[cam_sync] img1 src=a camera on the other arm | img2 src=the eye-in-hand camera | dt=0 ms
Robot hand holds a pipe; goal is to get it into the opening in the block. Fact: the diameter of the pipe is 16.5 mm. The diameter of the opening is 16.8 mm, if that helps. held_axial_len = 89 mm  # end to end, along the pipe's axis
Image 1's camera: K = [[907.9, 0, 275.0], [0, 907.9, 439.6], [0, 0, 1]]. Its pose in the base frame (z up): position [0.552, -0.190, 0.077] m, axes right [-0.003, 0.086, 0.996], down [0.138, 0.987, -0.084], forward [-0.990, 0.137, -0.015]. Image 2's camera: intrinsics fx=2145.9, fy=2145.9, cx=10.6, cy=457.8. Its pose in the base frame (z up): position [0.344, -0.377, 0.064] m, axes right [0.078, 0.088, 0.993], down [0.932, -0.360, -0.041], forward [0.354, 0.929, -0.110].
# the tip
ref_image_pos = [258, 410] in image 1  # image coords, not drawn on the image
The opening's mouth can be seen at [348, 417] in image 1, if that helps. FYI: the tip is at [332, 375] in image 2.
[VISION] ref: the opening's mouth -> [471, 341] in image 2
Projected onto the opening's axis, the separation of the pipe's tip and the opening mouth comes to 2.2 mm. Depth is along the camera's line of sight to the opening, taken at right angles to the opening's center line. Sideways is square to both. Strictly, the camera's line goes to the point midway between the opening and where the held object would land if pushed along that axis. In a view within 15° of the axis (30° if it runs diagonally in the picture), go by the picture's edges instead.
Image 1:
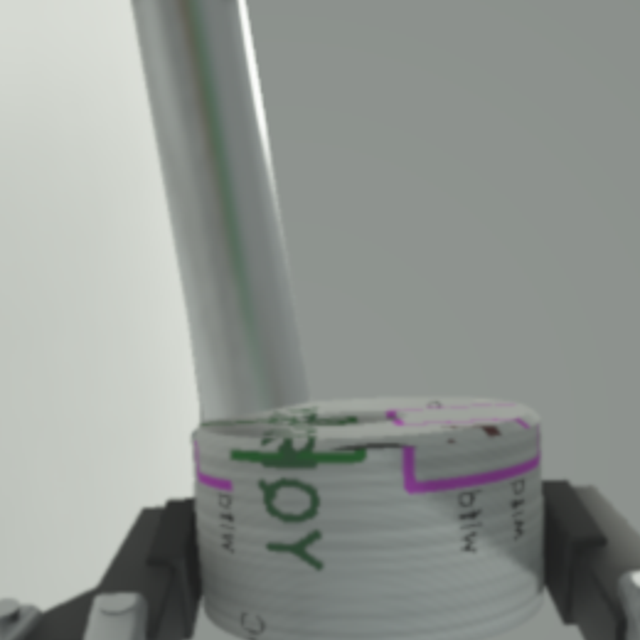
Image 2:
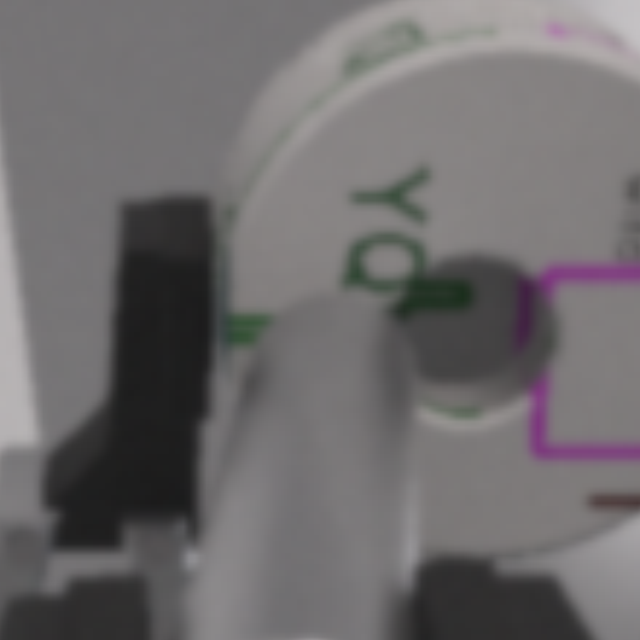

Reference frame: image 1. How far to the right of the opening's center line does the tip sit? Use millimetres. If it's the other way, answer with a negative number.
-13.7

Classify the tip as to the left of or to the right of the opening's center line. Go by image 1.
Left

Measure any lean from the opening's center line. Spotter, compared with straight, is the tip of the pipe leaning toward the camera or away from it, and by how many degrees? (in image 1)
Toward the camera, 3°

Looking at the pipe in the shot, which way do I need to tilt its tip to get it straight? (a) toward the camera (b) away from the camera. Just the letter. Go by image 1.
b

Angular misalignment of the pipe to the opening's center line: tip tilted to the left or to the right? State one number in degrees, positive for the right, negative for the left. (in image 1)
6

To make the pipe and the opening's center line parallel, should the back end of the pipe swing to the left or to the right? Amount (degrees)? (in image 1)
6° right

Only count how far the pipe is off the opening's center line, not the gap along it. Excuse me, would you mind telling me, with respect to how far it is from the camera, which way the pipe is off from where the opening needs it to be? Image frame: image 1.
Too near the camera

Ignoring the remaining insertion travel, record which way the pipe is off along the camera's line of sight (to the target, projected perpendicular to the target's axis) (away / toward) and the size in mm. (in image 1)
Toward, 2.3 mm
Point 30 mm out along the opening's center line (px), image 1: [338, 220]
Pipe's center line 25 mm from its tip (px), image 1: [229, 247]
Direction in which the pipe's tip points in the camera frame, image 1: [0.17, 0.98, 0.07]
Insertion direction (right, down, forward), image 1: [0.06, 0.99, 0.14]
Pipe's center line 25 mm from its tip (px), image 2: [321, 451]
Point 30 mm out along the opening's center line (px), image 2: [519, 449]
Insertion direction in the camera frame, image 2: [0.06, -0.36, 0.93]
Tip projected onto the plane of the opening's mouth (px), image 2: [330, 368]
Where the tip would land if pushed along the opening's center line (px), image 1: [259, 424]
